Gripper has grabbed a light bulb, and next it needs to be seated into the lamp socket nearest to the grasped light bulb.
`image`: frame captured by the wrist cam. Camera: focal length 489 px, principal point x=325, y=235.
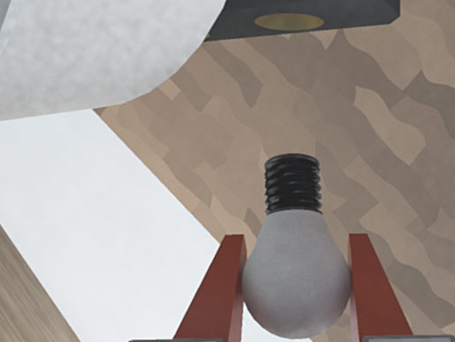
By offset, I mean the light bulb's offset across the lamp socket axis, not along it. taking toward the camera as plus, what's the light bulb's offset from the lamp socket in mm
-4.4 mm
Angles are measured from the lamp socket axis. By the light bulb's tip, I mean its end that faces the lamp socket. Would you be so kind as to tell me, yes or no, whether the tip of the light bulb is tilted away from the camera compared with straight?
Yes
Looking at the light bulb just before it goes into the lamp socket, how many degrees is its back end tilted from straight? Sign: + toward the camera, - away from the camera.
+24.4°
